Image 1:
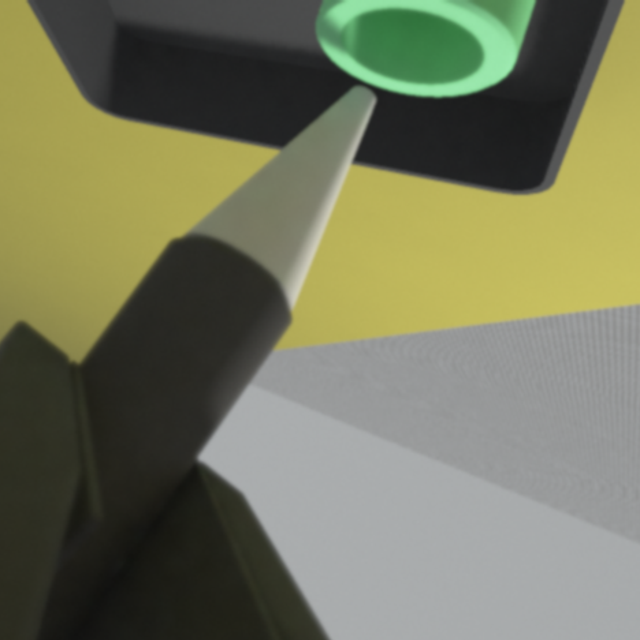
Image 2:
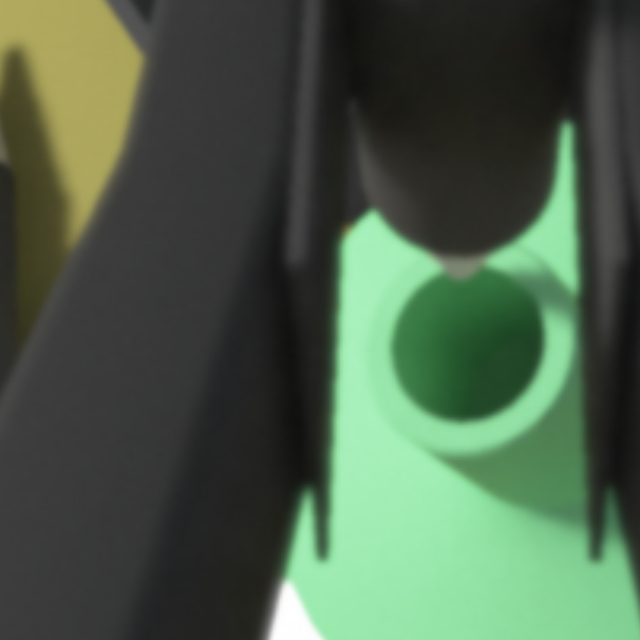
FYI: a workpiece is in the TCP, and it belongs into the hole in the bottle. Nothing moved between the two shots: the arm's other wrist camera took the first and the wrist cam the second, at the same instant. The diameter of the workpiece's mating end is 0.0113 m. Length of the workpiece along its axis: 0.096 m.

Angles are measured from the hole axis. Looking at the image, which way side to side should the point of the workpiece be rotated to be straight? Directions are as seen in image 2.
Right
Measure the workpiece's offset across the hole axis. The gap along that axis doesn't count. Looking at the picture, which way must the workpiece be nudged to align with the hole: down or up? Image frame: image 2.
Down
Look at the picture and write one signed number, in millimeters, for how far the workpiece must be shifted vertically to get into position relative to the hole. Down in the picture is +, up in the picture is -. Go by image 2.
+5 mm
